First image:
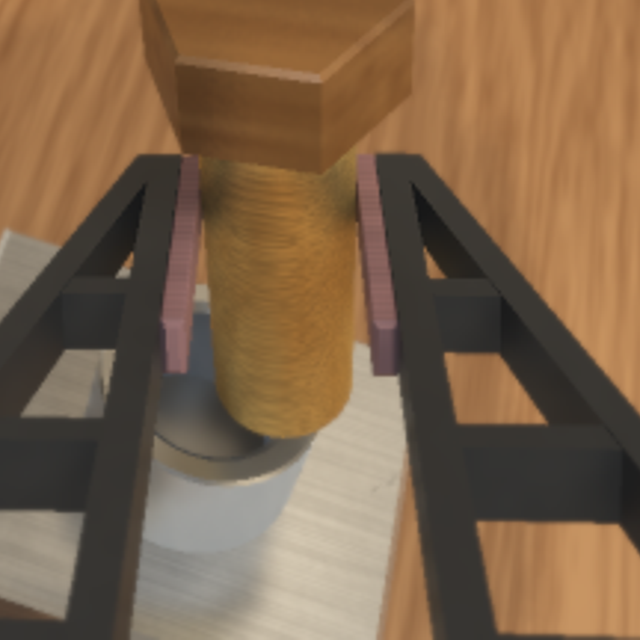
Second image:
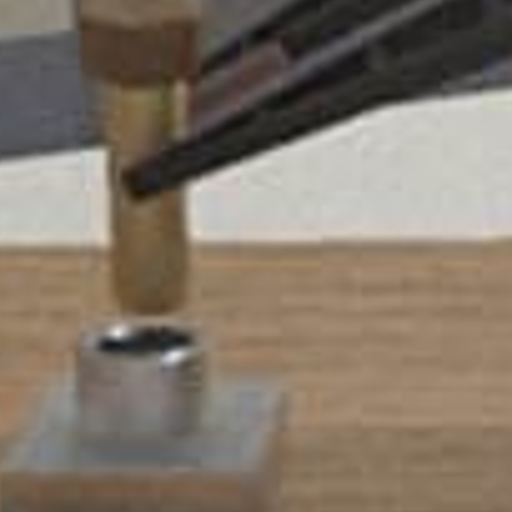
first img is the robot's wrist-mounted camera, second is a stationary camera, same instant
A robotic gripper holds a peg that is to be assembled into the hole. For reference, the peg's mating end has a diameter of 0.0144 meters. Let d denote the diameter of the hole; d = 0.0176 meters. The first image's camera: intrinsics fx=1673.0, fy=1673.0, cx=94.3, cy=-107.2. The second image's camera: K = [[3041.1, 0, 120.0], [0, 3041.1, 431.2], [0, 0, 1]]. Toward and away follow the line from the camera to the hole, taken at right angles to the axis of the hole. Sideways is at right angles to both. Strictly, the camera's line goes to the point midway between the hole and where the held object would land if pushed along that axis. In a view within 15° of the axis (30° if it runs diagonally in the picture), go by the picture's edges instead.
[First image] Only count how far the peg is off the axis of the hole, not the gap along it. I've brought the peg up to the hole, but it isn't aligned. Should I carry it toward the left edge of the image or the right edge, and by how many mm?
The left edge, 7 mm
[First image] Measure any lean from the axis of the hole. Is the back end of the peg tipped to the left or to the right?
left
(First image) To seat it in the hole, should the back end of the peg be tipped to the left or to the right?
right
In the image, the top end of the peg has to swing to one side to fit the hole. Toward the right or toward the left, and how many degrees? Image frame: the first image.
Toward the right, 13°
